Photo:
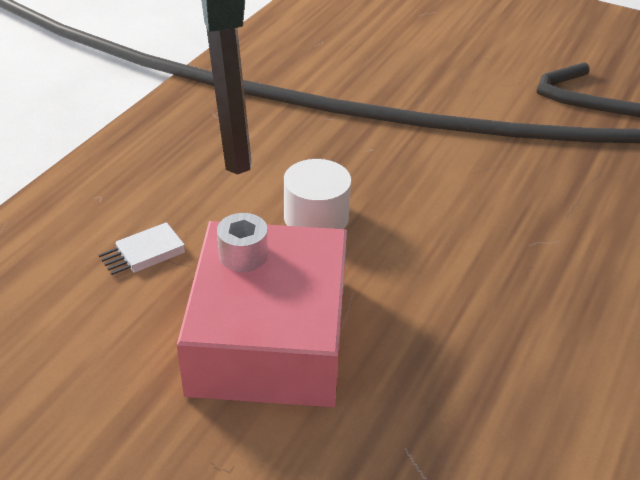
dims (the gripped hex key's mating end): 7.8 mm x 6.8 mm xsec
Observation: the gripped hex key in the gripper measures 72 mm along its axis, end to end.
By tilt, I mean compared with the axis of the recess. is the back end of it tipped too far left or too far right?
left

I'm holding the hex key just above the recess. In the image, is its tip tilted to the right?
Yes

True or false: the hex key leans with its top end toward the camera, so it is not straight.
True
